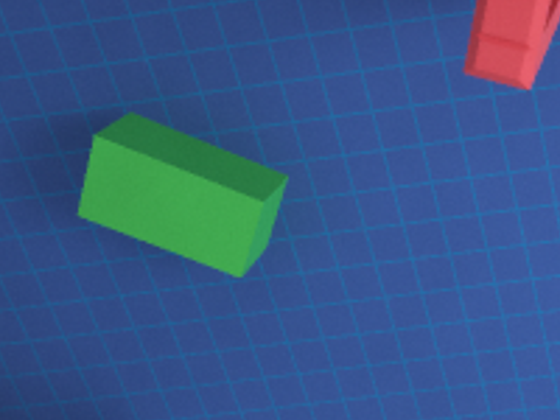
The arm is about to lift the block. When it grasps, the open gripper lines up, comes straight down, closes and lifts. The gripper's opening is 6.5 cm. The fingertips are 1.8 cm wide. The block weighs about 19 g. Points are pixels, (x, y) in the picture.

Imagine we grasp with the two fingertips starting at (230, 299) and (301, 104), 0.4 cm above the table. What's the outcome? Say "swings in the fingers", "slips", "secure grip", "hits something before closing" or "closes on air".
secure grip
